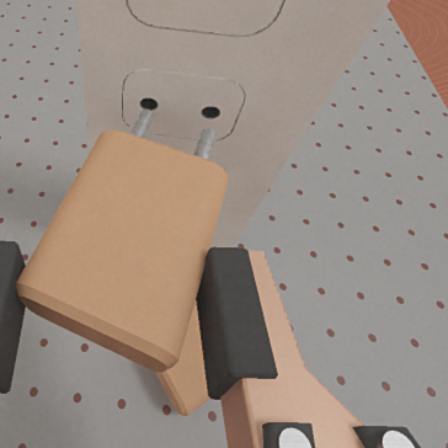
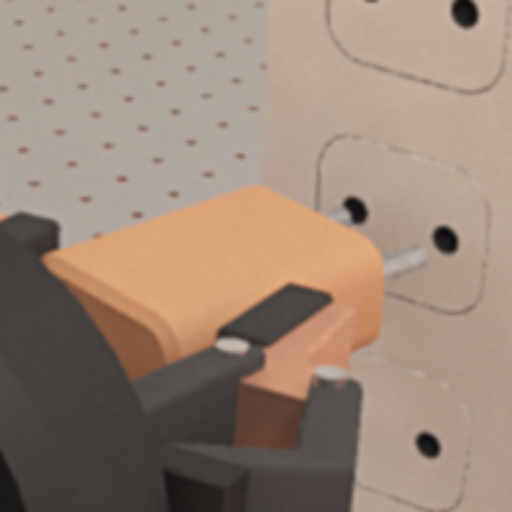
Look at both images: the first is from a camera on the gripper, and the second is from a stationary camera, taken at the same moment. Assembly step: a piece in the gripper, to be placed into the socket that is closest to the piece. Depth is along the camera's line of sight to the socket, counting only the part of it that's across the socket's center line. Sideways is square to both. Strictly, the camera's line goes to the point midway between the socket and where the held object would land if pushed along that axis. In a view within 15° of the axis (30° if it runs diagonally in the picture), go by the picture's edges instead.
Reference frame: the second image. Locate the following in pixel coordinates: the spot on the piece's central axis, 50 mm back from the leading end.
[156, 322]
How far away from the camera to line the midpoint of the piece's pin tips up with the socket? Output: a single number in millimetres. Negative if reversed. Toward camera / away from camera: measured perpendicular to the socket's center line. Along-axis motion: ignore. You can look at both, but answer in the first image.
-0.1
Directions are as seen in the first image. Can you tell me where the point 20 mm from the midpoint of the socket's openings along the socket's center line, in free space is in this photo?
[174, 161]
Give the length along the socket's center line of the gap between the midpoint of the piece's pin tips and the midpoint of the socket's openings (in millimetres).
5.8 mm
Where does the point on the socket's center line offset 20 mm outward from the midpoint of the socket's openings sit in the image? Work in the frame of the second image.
[337, 263]
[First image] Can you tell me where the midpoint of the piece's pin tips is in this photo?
[178, 122]
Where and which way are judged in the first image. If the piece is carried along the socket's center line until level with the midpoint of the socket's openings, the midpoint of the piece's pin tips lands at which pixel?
[179, 108]
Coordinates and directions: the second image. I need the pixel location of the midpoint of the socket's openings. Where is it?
[399, 225]
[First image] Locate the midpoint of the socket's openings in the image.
[179, 108]
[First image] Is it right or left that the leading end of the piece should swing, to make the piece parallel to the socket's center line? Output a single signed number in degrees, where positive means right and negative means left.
-13
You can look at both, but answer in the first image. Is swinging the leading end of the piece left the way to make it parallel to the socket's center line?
Yes
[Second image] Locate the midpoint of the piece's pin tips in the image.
[382, 236]
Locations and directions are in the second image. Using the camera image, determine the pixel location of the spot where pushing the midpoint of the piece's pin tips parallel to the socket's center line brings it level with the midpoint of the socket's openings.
[399, 225]
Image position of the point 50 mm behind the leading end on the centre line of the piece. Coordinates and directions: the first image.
[112, 281]
